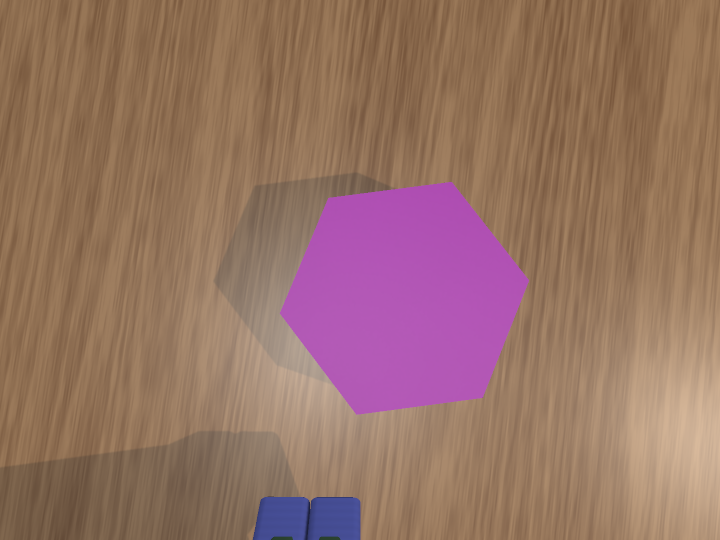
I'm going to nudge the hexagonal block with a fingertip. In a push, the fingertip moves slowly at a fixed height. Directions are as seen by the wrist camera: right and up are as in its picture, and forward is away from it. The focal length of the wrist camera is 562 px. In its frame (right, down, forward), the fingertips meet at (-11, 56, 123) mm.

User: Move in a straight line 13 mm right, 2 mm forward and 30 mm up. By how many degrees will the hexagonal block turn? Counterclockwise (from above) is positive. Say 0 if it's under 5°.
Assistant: 0
